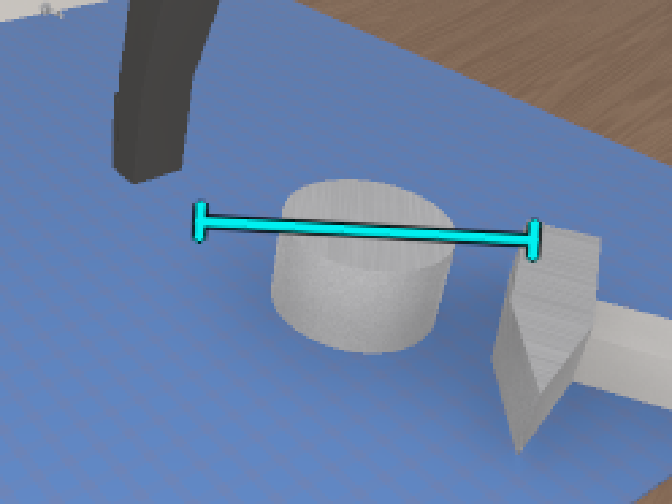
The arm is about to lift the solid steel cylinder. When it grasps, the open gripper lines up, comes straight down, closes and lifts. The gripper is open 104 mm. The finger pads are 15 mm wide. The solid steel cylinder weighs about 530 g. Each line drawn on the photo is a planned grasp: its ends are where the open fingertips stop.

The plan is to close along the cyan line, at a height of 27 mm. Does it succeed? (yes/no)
yes
